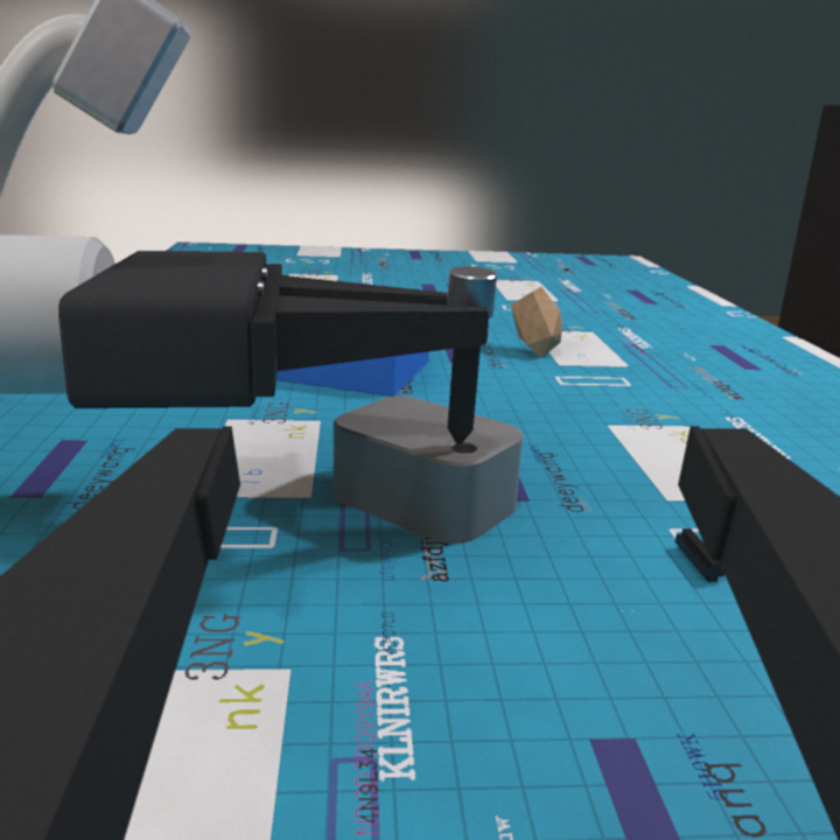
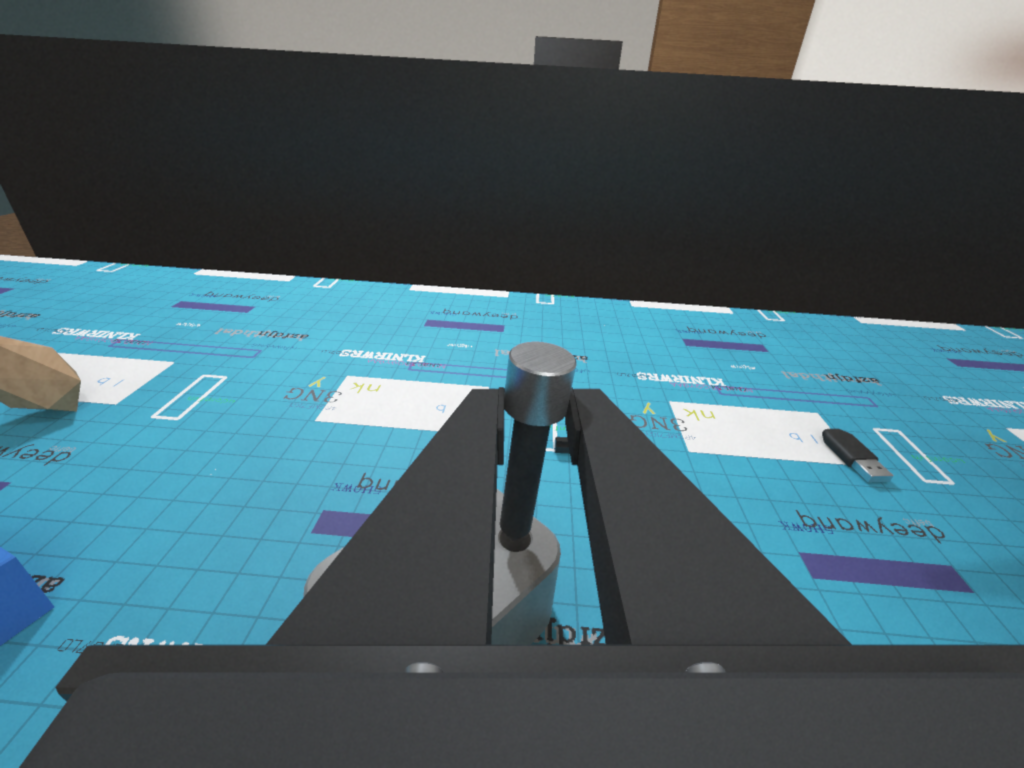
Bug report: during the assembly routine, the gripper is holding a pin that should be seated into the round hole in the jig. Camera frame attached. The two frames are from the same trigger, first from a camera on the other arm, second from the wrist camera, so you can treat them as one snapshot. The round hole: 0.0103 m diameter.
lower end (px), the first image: (459, 442)
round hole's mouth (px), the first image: (462, 447)
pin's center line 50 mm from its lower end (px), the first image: (469, 316)
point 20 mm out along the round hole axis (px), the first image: (466, 398)
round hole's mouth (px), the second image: (515, 537)
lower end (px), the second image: (513, 537)
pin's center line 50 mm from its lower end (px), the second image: (534, 410)
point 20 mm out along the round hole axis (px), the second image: (518, 493)
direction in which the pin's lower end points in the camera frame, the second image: [-0.11, 0.85, 0.52]
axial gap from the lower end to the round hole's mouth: 1.7 mm
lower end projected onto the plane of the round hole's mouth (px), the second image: (513, 541)
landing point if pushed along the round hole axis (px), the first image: (458, 446)
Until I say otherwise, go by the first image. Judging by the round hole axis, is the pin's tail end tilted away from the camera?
no
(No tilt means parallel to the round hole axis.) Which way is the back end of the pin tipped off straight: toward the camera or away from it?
The back end is tipped toward the camera.
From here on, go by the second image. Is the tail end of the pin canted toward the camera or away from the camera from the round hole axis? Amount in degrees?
away, 0.4°
